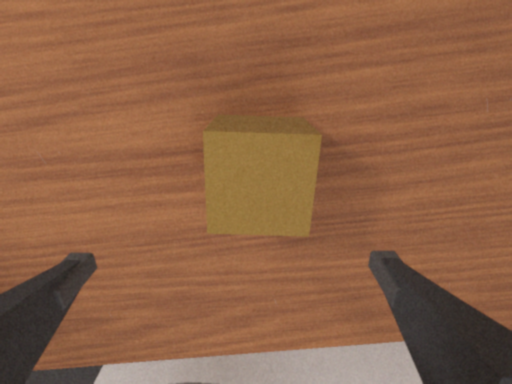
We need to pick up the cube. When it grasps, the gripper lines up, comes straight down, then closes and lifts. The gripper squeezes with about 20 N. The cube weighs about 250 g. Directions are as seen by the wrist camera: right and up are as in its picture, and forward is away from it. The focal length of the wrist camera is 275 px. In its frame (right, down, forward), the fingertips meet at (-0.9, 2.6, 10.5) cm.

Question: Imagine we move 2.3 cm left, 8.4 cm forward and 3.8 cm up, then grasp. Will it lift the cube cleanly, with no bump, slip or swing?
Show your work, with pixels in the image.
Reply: Open fingertips: (133, 174) and (285, 172)
Their height above the table: 3.7 cm
Way in: a finger hits the cube at (304, 183).
Answer: No.
